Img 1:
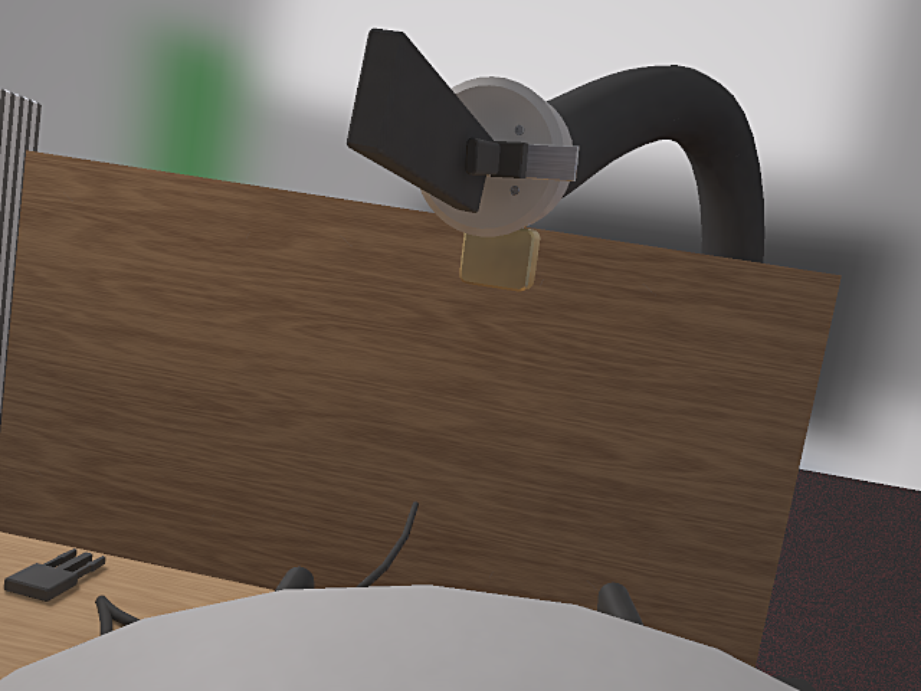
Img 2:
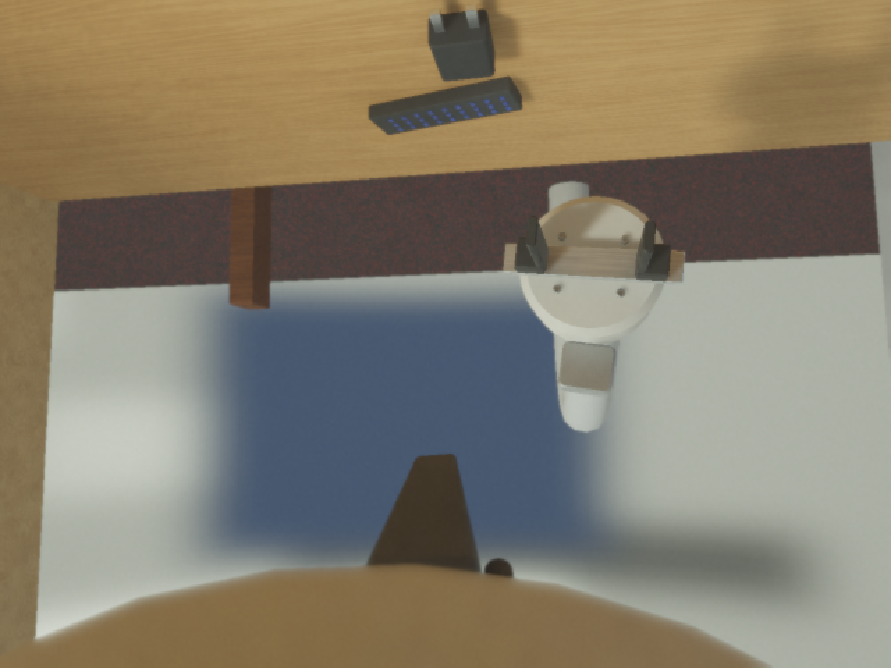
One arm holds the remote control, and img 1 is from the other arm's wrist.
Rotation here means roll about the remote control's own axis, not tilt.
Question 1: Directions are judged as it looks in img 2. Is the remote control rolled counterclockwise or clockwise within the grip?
counterclockwise
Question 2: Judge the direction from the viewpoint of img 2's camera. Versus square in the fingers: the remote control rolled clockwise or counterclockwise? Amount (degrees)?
7° counterclockwise
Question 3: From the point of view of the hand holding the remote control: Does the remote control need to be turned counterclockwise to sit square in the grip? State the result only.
no
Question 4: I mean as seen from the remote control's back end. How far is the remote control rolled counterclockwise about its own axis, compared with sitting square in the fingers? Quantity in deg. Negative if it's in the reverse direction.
+7
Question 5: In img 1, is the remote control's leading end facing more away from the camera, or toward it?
toward
